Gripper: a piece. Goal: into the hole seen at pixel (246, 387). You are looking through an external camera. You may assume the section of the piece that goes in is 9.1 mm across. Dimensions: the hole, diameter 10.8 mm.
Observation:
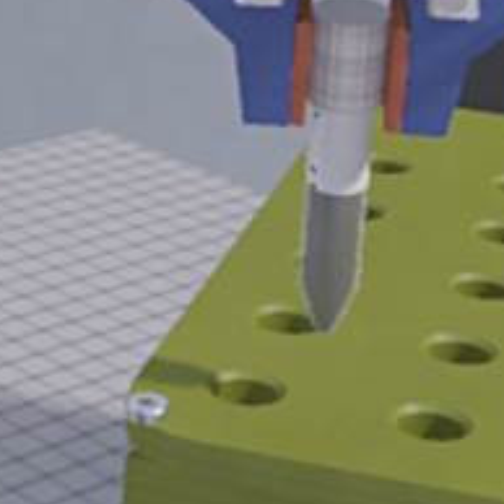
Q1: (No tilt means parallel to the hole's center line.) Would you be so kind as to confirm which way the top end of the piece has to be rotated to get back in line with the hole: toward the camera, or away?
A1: Away
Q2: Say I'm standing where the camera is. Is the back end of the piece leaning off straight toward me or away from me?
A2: Toward
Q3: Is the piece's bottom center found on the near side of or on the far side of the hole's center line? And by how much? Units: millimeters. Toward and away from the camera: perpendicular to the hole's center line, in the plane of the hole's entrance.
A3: 2.6 mm to the near side
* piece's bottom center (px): (323, 333)
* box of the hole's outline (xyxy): [212, 373, 280, 403]
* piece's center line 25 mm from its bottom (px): (336, 188)
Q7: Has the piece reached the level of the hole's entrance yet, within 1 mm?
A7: no
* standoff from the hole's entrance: 11.6 mm
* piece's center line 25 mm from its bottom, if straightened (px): (337, 178)
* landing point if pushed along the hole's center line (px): (317, 402)
